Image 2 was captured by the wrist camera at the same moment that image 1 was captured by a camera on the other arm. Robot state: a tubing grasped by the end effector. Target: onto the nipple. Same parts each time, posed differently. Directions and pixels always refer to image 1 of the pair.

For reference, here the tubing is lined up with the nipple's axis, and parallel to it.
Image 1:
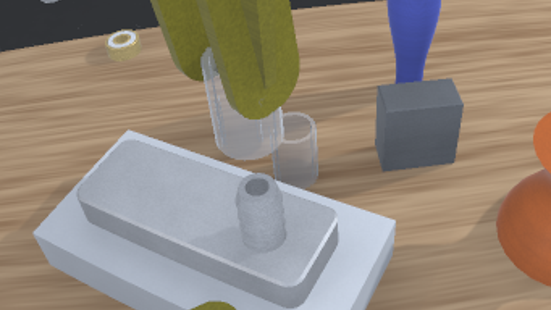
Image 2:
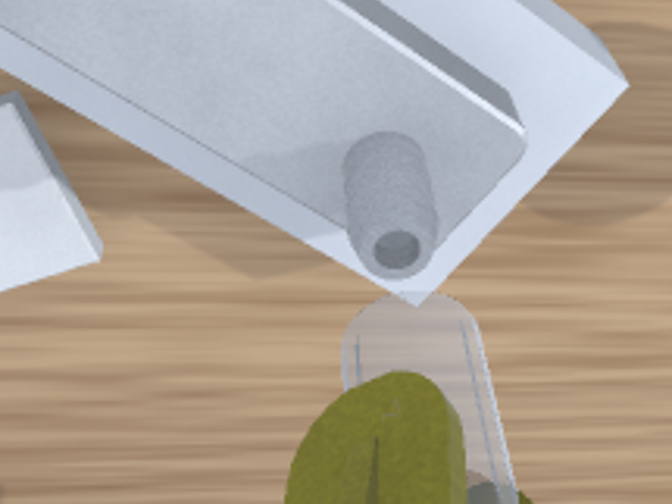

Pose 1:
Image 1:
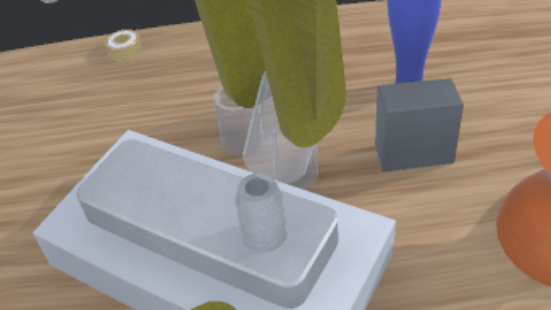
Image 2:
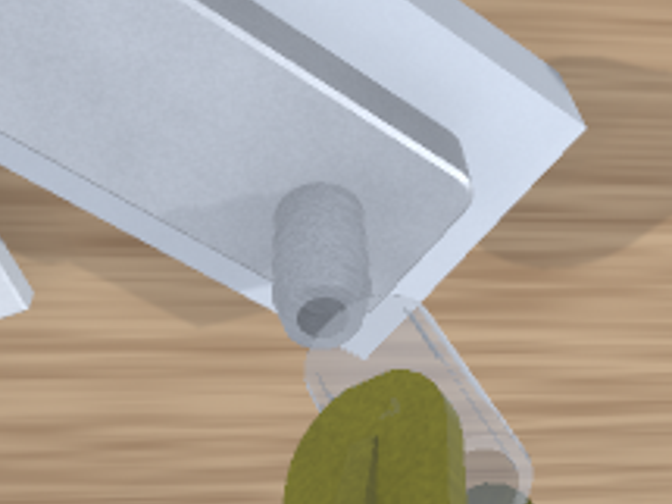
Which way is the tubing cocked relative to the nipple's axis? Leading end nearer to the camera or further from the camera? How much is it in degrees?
3.6 degrees nearer
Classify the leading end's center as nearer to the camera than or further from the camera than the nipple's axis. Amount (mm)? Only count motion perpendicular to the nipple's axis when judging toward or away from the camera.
1.1 mm further
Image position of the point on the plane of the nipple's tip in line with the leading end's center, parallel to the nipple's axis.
(276, 181)

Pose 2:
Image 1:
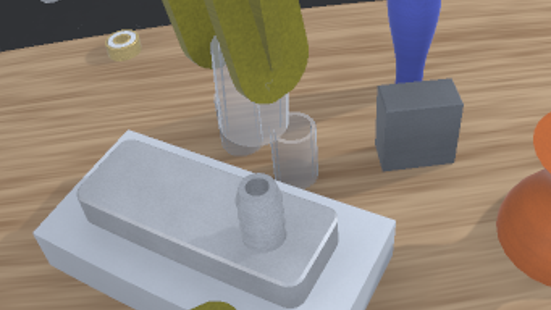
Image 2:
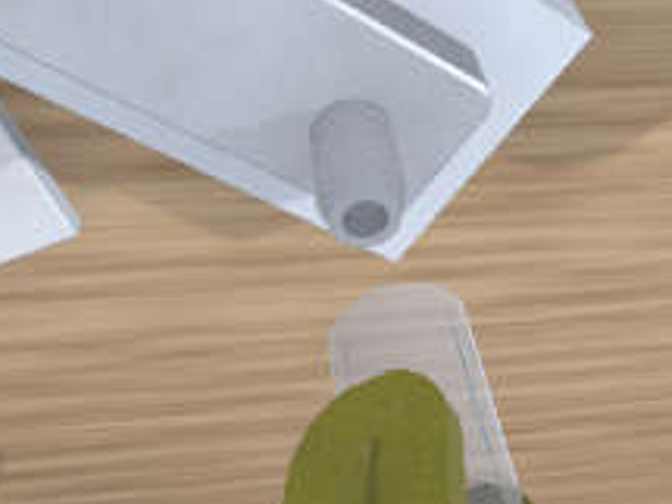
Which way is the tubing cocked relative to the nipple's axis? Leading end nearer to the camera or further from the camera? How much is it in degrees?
4.3 degrees further
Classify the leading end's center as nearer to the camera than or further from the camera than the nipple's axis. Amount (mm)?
1.1 mm further
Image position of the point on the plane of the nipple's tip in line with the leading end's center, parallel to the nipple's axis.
(262, 183)

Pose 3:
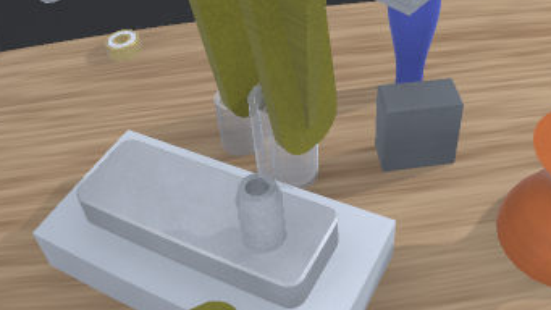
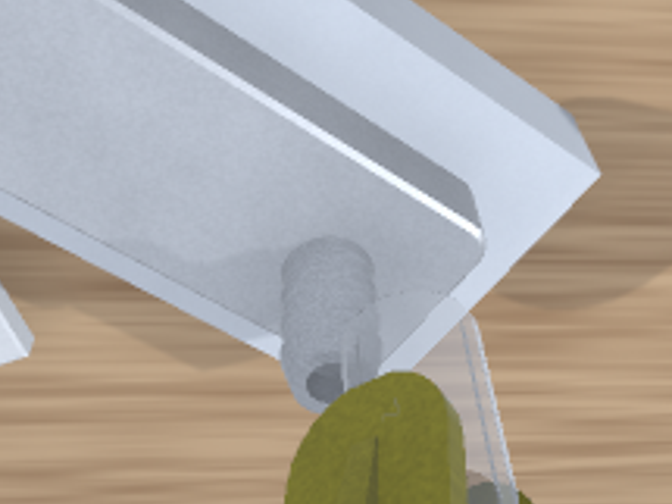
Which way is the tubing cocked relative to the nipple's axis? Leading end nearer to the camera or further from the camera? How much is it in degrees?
0.0 degrees
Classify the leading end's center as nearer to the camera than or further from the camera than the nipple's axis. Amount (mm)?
6.5 mm further
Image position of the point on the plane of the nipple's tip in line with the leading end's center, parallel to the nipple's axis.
(288, 166)
